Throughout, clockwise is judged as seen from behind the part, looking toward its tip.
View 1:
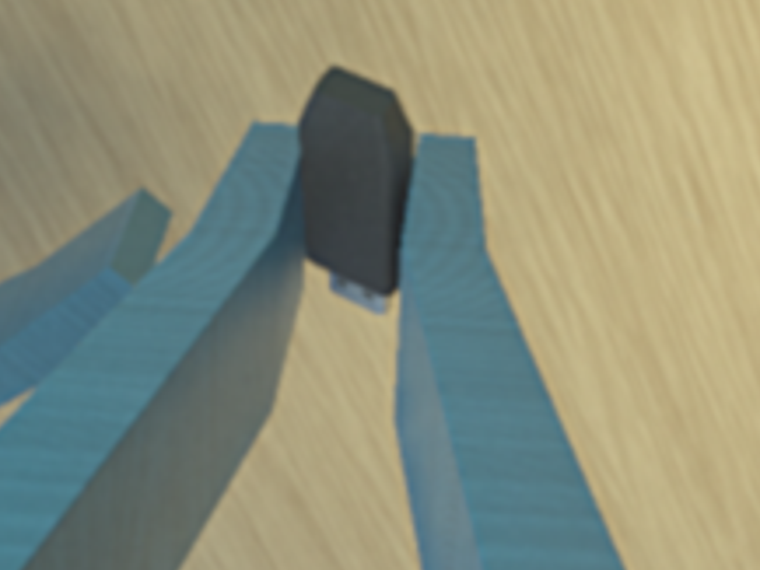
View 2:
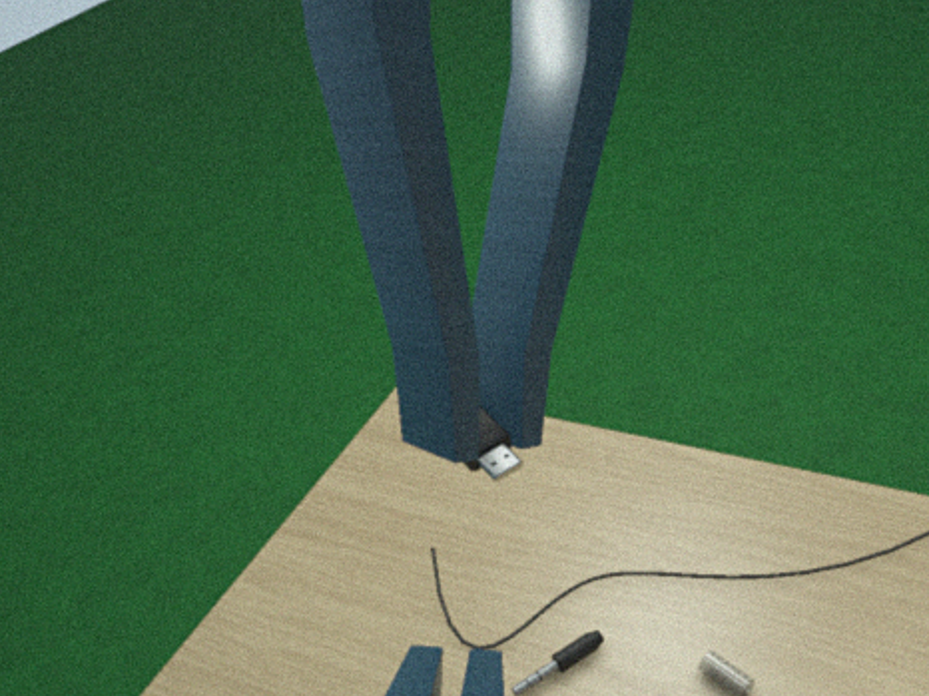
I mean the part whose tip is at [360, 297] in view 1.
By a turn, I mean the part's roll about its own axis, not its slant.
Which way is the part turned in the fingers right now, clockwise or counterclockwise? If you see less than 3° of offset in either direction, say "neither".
Clockwise
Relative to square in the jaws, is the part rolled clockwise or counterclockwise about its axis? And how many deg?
Clockwise, 24°
